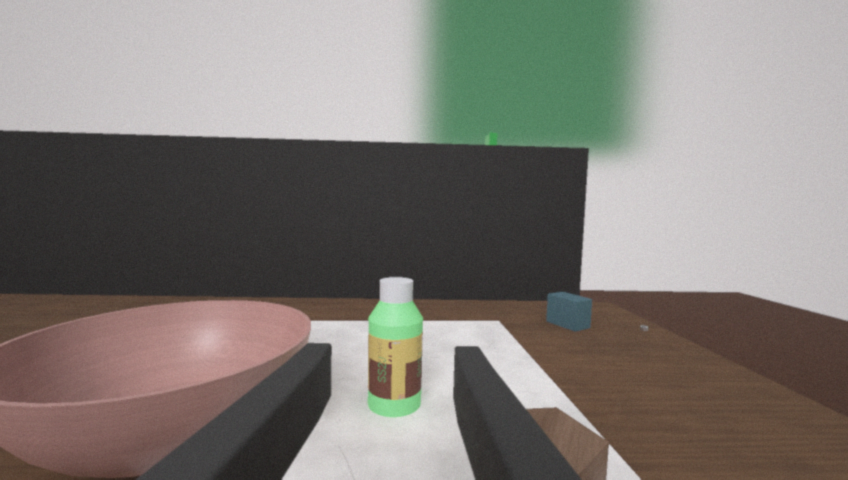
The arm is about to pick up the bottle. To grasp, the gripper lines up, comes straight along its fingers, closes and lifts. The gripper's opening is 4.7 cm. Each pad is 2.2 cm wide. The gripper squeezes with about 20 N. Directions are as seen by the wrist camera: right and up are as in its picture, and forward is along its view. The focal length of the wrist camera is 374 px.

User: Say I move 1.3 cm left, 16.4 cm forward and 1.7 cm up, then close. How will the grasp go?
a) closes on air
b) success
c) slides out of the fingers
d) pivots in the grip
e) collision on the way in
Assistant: c

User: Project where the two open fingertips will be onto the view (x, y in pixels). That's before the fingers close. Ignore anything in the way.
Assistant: (365, 280) and (422, 281)

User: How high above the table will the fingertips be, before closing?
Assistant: 11.0 cm

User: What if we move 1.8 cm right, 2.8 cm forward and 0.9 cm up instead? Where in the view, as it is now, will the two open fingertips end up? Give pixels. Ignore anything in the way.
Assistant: (385, 329) and (487, 331)

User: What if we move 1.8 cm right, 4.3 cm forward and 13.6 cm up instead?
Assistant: (388, 68) and (482, 70)

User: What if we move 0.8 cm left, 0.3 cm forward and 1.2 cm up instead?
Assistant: (313, 336) and (433, 339)

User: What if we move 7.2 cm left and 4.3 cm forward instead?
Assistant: (209, 340) and (303, 342)

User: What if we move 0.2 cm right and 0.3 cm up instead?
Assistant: (337, 363) and (459, 365)

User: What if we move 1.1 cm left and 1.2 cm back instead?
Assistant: (292, 382) and (426, 385)

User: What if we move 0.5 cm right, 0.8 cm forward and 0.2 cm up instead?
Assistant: (350, 359) and (465, 361)
